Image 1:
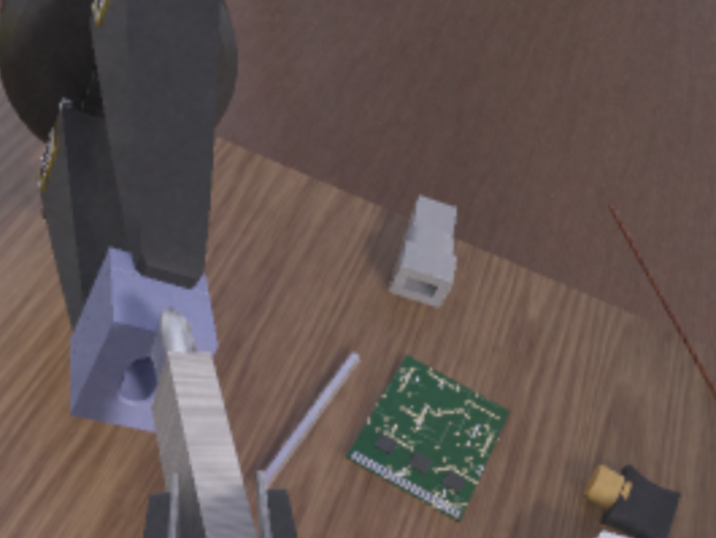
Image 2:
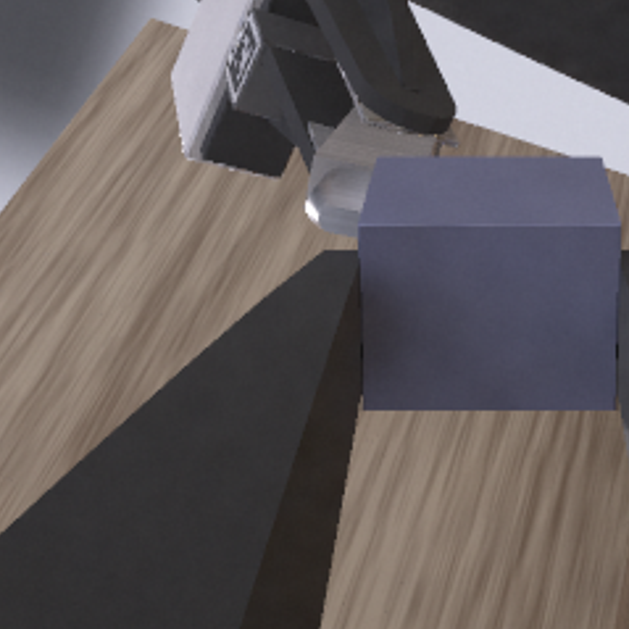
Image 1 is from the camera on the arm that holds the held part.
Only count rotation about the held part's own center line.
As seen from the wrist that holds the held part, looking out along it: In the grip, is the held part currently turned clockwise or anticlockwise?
Clockwise

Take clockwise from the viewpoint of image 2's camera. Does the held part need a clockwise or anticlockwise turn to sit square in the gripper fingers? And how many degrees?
Clockwise, 15°

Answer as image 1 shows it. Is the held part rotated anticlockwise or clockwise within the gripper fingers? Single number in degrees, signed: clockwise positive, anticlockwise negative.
15

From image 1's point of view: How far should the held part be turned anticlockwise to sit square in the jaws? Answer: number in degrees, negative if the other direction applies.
15
